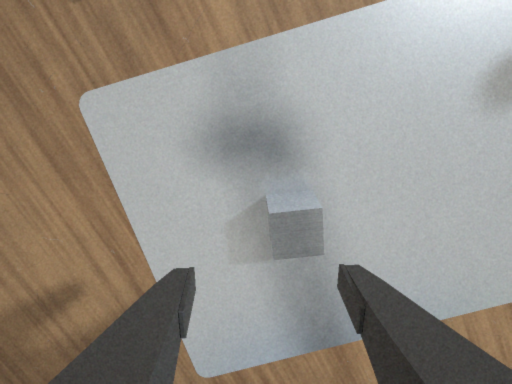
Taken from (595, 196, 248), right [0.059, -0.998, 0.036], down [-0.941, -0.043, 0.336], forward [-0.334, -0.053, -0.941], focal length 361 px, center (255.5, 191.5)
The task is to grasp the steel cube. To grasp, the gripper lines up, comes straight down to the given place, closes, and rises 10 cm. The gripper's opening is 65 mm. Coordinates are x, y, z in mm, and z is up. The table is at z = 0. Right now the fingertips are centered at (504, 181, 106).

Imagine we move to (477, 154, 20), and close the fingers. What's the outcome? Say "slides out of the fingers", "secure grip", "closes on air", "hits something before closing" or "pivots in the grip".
secure grip

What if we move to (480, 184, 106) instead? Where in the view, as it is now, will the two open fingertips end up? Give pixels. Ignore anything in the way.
(188, 321) and (324, 318)

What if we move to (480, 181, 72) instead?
(202, 281) and (317, 278)

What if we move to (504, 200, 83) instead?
(162, 251) and (289, 248)

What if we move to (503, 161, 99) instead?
(238, 273) and (374, 270)

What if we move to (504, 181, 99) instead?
(197, 269) and (333, 266)

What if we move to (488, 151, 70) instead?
(256, 268) and (369, 265)

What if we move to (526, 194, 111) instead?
(161, 238) and (315, 236)

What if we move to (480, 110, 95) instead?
(336, 309) and (459, 307)
